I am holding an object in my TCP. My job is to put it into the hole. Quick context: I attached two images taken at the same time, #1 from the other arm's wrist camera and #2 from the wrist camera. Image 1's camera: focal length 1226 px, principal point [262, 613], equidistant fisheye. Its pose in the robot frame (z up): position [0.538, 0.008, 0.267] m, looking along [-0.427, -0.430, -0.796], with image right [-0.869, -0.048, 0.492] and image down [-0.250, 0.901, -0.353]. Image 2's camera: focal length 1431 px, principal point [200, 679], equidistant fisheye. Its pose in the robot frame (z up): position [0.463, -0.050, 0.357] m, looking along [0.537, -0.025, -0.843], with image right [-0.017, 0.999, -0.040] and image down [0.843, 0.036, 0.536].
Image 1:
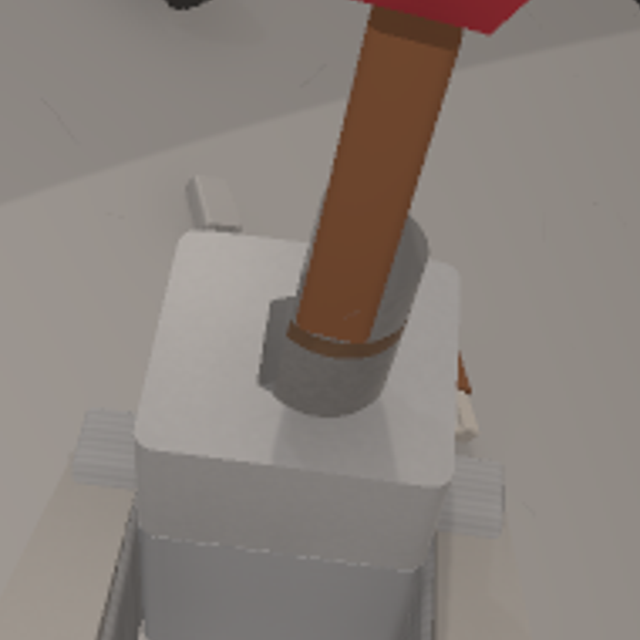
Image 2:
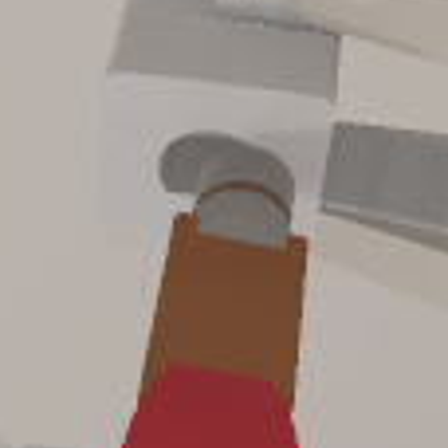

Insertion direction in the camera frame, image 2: [0.11, -0.85, 0.51]
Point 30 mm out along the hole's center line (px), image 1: [347, 47]
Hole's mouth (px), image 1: [307, 347]
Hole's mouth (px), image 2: [211, 172]
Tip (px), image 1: [320, 367]
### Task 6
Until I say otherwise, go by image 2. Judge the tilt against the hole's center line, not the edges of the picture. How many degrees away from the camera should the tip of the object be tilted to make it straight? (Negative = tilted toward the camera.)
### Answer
-4.5°
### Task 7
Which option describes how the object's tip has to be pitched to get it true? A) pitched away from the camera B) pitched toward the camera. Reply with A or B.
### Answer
B
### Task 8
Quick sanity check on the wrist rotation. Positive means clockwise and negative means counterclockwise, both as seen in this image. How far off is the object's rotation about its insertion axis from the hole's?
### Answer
4.9°
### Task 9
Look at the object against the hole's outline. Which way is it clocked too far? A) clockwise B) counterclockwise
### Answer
A
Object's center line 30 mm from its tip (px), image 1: [404, 60]
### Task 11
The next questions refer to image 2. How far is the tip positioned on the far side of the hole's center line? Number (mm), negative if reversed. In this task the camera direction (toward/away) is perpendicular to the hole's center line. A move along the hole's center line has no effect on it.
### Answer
-1.3
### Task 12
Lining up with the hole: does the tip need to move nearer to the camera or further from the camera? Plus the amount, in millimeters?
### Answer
Further, 1.3 mm
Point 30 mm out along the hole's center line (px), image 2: [178, 361]
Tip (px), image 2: [247, 183]
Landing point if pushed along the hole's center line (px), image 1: [317, 387]
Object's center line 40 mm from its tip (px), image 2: [210, 432]
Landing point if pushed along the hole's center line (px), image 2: [249, 169]
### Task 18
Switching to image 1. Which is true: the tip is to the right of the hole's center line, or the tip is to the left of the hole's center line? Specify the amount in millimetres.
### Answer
Right, 1.2 mm
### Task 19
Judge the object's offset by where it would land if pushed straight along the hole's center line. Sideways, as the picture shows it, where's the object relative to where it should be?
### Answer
Too far right
